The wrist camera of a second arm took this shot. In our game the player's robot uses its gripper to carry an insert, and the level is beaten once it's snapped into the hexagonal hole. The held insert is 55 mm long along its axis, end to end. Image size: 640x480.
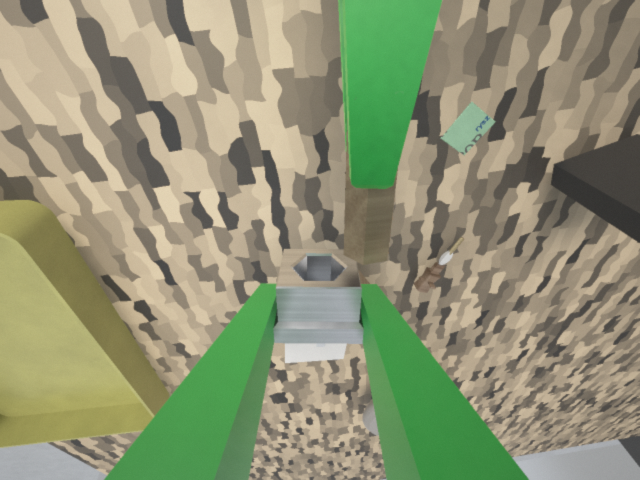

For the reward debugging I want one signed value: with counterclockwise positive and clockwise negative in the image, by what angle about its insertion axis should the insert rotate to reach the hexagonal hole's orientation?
-15°
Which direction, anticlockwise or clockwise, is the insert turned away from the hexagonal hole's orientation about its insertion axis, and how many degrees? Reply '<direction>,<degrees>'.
anticlockwise,15
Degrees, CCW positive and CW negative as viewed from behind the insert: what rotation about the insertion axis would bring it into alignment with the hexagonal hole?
-15°
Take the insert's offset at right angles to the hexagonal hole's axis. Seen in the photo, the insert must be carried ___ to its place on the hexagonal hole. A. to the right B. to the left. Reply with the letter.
B
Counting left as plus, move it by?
15.9 mm
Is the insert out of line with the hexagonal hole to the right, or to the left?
right
